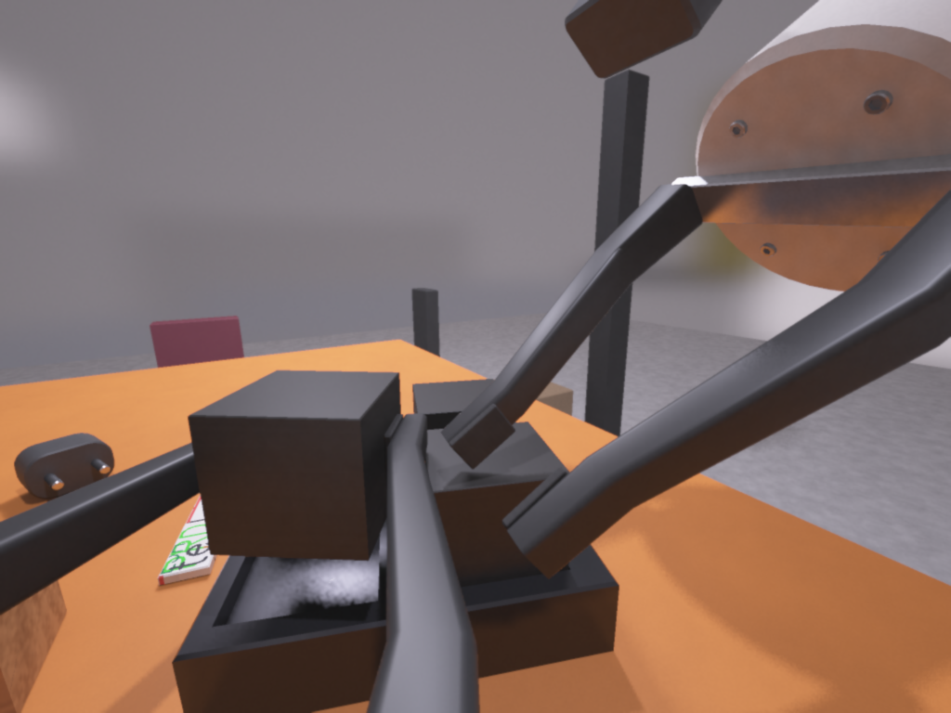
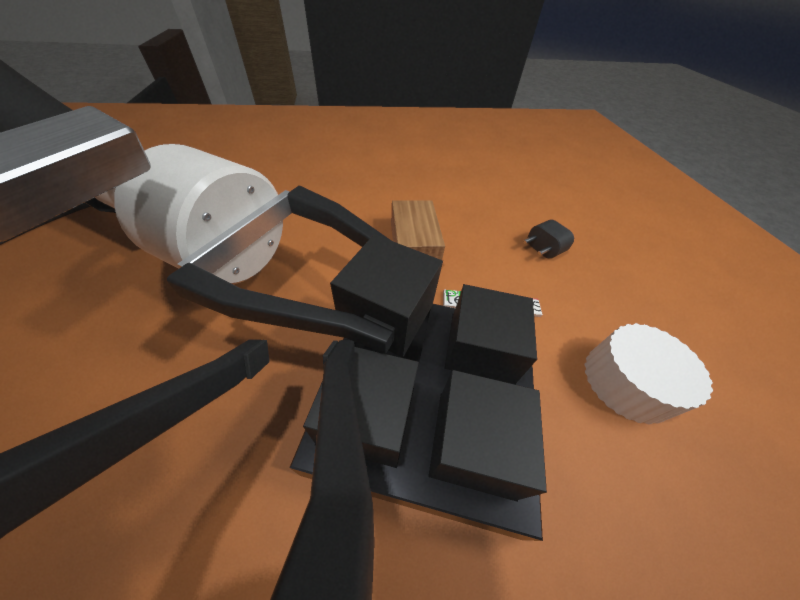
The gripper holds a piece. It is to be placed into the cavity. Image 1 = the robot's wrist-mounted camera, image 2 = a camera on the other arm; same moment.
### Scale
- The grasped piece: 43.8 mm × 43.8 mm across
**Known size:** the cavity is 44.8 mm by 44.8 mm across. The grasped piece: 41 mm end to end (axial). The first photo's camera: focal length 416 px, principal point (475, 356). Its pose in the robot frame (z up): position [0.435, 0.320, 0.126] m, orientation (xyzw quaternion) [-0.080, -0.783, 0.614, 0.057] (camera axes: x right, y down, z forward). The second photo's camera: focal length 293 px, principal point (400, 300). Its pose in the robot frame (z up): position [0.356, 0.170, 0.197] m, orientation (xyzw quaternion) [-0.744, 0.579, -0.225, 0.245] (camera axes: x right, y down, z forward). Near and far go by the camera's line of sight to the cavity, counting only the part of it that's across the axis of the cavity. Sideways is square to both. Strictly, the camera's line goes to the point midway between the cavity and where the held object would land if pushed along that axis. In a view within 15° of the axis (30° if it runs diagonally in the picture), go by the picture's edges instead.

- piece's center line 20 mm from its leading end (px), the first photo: (316, 453)
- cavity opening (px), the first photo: (311, 558)
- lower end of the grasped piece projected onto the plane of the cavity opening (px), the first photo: (327, 563)
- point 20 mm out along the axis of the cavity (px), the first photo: (305, 506)

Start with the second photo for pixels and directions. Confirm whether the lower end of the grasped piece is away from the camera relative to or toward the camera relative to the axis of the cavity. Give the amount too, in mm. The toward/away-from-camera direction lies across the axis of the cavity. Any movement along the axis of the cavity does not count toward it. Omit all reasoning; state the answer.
4.7 mm toward

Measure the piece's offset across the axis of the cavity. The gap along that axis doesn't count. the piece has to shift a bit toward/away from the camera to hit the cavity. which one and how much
away, 4.7 mm
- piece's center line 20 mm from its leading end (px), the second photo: (388, 295)
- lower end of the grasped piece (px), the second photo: (387, 315)
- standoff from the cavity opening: 19.9 mm
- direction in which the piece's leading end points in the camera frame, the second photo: [-0.06, 0.61, 0.79]

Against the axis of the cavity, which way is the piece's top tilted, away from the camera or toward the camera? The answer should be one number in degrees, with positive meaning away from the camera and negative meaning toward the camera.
-1
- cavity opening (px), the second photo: (393, 326)

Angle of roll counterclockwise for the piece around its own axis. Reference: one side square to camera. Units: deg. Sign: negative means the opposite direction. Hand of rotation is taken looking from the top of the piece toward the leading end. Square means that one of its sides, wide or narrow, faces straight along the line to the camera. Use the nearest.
-27
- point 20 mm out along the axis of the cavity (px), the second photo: (394, 309)
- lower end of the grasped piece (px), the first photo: (321, 511)
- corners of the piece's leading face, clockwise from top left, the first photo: (287, 474), (403, 478), (368, 562), (210, 556)

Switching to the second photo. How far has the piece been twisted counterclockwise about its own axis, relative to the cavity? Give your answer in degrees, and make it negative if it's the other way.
-14

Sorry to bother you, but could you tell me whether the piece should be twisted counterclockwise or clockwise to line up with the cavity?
Counterclockwise
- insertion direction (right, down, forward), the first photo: [0.01, 0.97, 0.24]
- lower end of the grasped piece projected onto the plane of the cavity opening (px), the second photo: (387, 332)

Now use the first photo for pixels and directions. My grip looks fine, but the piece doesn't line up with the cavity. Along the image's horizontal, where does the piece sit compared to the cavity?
To the right of it.

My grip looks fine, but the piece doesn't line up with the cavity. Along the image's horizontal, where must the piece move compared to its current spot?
To the left of it.
